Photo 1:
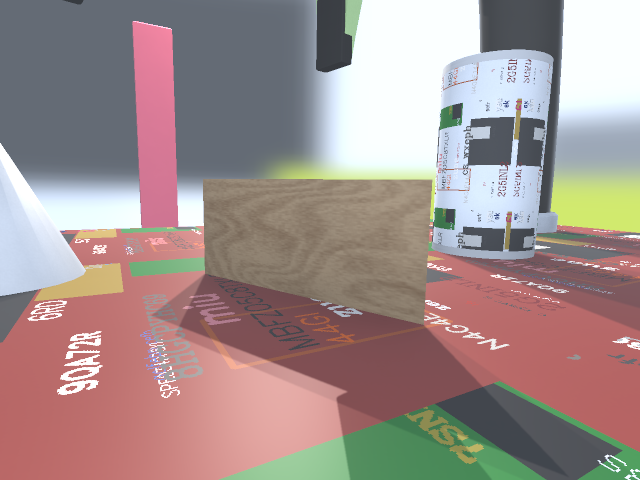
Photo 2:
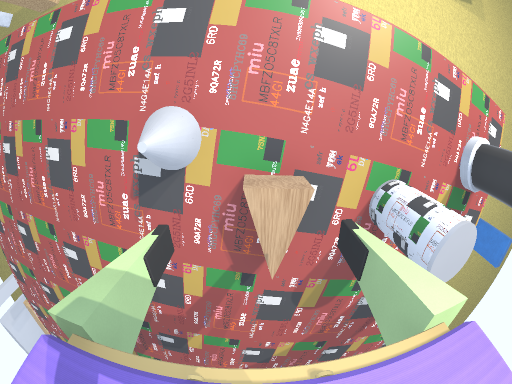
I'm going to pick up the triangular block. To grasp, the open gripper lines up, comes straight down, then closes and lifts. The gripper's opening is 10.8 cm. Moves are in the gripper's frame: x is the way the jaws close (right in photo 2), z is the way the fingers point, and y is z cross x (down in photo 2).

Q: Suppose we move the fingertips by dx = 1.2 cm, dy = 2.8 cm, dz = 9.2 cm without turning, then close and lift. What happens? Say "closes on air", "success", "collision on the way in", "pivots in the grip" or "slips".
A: success

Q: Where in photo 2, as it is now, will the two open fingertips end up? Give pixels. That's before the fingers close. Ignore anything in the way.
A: (215, 215) and (315, 211)

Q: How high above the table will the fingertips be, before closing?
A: 1.2 cm
